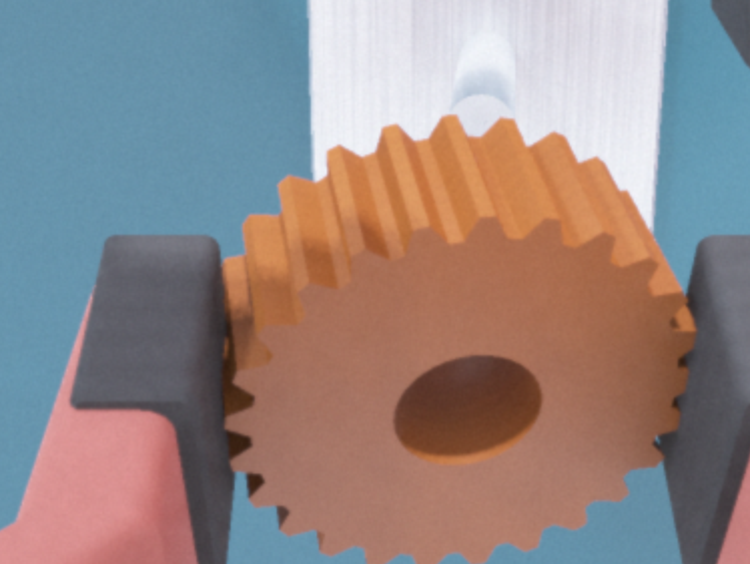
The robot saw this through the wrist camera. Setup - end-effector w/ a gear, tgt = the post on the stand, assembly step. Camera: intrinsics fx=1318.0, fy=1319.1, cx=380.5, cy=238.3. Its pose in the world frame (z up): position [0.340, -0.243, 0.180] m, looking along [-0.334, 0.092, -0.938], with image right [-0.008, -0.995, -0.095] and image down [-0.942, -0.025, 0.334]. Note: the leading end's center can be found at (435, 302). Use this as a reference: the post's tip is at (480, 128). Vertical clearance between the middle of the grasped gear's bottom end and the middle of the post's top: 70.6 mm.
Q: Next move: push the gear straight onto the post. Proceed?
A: No. Swing the gear's rear end 14° left and 18° up in the image, pivoting on its leading end. Shift the gear 2 mm right and 4 mm down in the image. Then slide it straight on.
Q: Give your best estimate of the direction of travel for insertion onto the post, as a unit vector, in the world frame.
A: [0.00, 0.00, -1.00]
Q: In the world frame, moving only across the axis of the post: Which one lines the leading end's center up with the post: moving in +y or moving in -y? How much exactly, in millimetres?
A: -y, 2 mm
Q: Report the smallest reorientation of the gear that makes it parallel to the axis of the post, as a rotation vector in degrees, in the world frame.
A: [-15, 18, 0]
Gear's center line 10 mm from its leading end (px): (460, 385)
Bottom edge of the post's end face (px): (479, 161)
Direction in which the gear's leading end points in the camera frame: [-0.16, -0.60, 0.78]
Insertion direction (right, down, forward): [0.09, -0.33, 0.94]
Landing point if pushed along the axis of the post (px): (464, 101)
